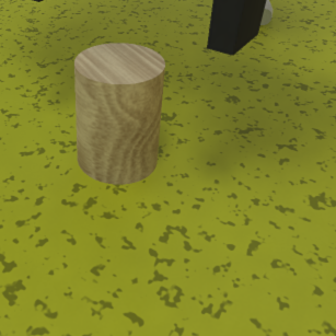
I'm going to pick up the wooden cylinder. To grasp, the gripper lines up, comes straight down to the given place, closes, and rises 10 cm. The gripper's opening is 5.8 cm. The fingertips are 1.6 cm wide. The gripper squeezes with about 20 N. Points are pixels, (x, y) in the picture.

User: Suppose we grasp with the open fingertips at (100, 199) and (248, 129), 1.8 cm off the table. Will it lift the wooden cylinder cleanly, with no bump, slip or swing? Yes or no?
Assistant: No
